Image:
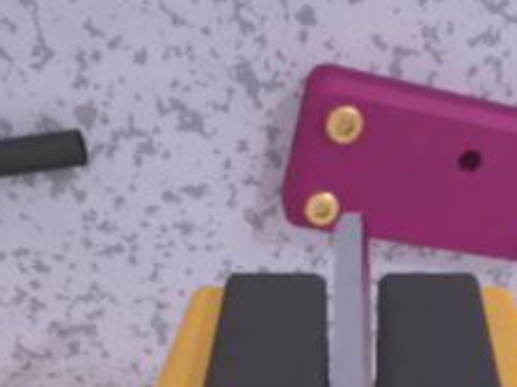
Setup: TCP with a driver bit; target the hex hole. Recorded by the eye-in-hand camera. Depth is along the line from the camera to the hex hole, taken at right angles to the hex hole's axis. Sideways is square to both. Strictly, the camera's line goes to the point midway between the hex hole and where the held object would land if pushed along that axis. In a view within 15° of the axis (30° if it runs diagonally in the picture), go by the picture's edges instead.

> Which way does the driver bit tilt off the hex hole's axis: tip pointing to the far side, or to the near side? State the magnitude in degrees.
far side, 8 degrees
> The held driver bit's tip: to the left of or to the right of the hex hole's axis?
left
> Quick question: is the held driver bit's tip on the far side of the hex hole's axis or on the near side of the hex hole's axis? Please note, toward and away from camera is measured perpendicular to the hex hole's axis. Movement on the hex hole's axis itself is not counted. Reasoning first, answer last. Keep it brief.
Tip at [352, 224], hex hole at [469, 162]
Gap along the axis ≈ 31.2 mm
Pushed straight in, it lands at [315, 111]
Its miss has a component of 119.8 px to the near side
Scale that way ≈ 5.99 px/mm
Offset = 119.8 / 5.99 = 20.0 mm
Answer: near side
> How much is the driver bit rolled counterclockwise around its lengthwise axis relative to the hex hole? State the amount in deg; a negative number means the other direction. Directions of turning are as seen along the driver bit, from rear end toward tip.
16
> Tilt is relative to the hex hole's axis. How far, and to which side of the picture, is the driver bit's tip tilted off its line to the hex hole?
7° to the right
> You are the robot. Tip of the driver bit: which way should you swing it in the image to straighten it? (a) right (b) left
b
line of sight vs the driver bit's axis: 28 degrees
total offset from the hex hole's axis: 26.9 mm
